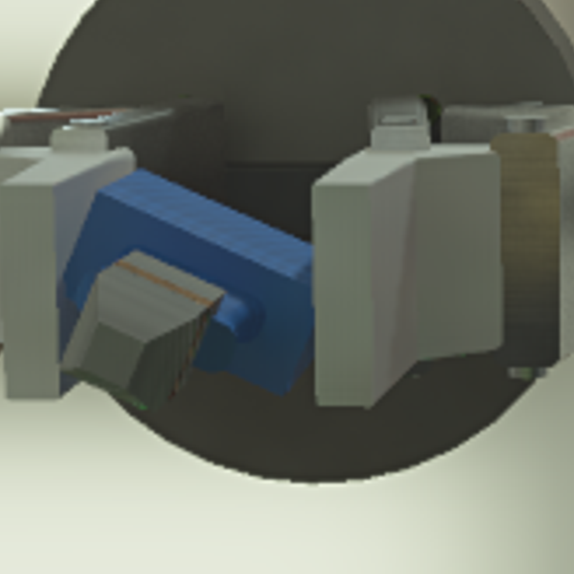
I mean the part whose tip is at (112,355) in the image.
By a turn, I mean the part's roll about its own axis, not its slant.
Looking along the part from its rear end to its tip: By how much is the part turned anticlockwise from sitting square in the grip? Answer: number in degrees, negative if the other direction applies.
24
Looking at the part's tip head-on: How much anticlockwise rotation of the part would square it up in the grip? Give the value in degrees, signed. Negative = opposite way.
24
